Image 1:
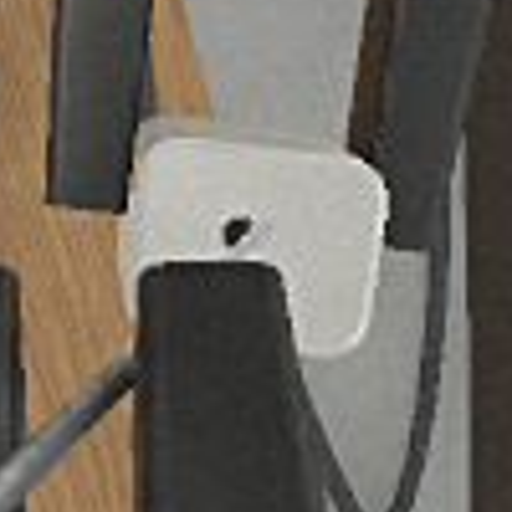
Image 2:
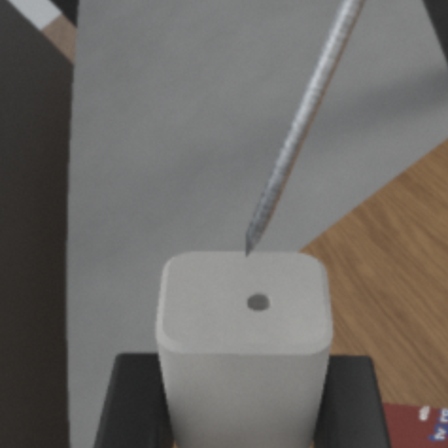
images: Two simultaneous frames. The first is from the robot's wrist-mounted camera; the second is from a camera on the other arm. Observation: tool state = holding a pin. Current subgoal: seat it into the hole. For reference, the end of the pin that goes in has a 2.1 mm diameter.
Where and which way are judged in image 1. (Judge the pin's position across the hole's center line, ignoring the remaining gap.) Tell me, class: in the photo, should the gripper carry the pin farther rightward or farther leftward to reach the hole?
It should carry it farther leftward.
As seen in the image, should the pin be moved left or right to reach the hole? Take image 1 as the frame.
Left
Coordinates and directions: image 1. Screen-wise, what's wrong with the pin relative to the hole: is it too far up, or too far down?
It's too far up on the screen.
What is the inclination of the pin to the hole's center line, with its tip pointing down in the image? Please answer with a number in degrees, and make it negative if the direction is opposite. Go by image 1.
-4
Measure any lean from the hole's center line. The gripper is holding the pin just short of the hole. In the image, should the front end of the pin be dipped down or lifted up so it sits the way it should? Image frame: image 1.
down
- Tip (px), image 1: (275, 222)
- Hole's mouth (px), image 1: (238, 233)
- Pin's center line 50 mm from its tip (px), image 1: (107, 388)
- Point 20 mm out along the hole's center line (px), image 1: (261, 268)
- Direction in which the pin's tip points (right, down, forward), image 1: [0.31, -0.30, 0.90]
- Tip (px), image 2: (246, 256)
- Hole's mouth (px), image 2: (258, 301)
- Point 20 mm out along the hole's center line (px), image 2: (262, 183)
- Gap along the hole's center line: 11 mm
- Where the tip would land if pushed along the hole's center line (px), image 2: (245, 316)
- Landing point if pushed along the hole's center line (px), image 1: (261, 206)
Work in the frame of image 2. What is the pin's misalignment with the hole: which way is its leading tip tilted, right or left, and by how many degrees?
Left, 17 degrees
